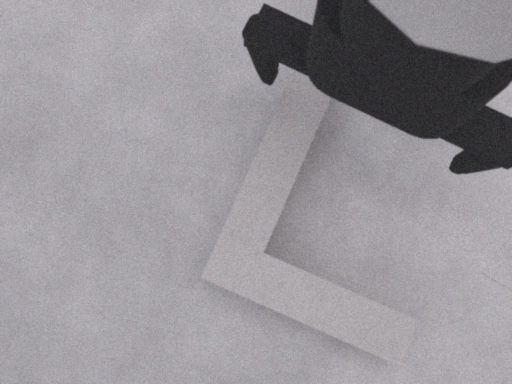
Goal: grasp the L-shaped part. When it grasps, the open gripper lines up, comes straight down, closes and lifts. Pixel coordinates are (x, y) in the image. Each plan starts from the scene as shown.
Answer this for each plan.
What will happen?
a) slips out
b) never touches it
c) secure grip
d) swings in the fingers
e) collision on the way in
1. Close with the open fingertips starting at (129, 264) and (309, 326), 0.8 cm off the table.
e
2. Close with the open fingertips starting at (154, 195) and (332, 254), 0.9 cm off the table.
c
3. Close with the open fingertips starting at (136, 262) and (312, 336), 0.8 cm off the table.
e
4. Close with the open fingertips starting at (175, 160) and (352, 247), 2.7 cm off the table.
b
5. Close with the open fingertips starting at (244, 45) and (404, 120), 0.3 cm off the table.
c
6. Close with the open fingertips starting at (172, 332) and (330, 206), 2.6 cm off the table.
b
